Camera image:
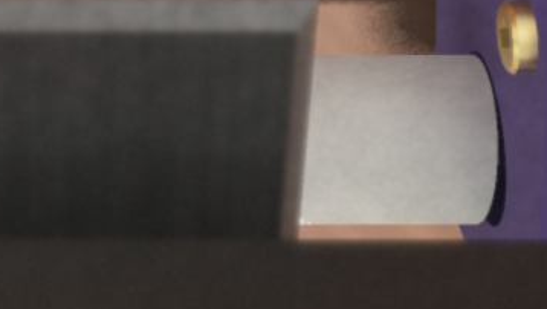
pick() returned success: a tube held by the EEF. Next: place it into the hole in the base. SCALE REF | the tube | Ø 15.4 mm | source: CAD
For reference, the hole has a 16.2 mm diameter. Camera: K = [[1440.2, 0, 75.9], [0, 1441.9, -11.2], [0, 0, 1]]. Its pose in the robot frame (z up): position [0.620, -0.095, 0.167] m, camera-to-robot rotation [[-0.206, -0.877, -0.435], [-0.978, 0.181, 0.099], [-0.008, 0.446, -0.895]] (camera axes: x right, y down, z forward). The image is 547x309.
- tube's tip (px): (472, 138)
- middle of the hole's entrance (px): (483, 138)
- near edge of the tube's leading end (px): (497, 137)
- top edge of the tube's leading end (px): (470, 55)
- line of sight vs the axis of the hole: 77.9°
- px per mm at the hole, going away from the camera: 2.4
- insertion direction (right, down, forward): [0.99, -0.09, -0.05]
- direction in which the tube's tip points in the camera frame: [1.00, 0.00, 0.00]
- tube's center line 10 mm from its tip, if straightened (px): (363, 147)
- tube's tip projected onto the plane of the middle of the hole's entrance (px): (483, 137)
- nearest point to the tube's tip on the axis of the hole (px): (472, 138)
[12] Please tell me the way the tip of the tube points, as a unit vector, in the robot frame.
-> [-0.21, -0.98, -0.01]
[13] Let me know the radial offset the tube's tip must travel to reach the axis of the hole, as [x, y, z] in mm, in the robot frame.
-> [0.0, 0.0, 0.0]
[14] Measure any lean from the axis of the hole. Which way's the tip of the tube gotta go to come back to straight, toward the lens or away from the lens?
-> Toward
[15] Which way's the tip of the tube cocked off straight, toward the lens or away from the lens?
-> Away
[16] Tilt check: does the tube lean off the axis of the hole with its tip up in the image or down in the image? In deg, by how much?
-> down, 4.7°
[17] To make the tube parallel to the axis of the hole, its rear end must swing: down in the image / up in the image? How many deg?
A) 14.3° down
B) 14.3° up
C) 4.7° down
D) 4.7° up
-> C
